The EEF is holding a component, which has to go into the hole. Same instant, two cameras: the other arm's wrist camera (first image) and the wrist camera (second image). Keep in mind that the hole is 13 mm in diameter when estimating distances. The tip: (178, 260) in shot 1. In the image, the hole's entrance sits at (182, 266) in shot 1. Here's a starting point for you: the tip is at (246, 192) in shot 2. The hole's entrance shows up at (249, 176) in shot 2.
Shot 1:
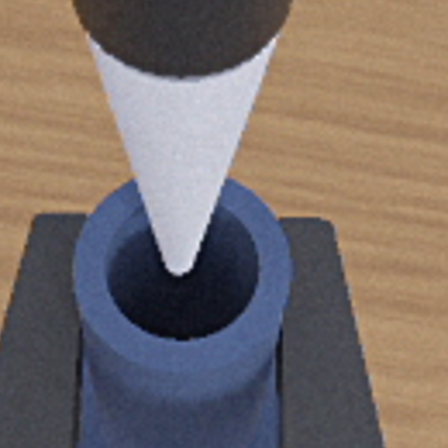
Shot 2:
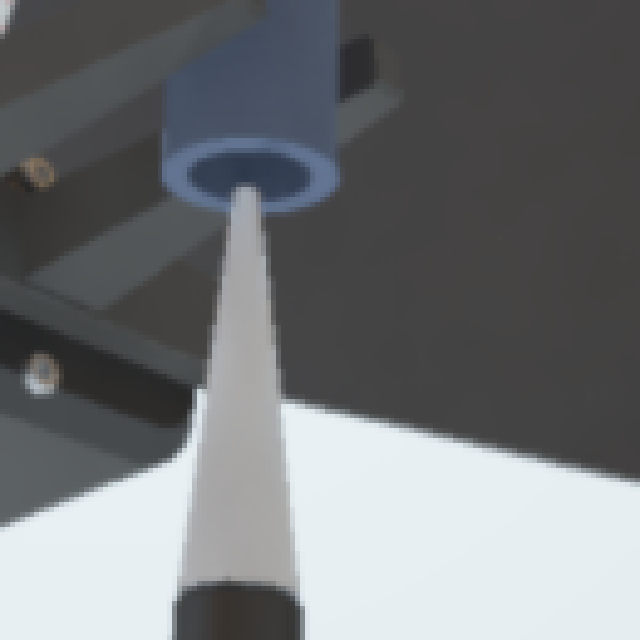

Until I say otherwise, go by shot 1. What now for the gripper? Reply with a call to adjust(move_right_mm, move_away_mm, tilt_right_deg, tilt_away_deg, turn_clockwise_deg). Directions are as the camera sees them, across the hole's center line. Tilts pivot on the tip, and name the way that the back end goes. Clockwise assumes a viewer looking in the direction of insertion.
adjust(0.3, 0.2, 0, 0, 0)
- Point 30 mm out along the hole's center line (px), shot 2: (244, 459)
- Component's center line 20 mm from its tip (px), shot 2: (242, 377)
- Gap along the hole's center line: 1.8 mm
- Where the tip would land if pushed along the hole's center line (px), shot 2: (246, 176)
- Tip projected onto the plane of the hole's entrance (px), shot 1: (178, 268)
